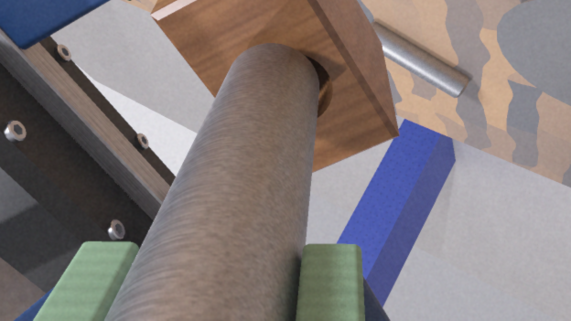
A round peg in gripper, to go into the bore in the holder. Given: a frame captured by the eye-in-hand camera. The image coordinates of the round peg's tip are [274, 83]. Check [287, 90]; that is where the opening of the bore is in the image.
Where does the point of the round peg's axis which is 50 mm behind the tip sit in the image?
[231, 235]

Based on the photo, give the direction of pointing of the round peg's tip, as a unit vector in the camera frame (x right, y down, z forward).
[0.03, -0.33, 0.94]

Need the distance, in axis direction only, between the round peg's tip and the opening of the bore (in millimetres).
2.6 mm

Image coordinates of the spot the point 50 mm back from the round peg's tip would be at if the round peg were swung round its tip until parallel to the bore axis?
[252, 296]

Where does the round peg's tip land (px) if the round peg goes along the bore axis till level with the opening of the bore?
[274, 76]

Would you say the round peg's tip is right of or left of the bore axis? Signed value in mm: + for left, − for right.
2.9

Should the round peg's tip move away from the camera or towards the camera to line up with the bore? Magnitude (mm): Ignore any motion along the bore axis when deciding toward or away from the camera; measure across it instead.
away, 3.3 mm

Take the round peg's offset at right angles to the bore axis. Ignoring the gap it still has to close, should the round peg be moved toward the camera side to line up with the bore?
No

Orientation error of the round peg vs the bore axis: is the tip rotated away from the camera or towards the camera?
away

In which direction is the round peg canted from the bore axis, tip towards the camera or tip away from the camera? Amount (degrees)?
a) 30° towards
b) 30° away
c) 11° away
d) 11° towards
c

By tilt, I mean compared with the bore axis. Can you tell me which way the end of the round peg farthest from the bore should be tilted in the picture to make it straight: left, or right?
Right

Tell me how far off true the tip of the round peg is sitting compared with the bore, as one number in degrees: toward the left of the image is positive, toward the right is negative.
-4°

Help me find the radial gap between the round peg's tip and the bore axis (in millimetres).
4.3 mm
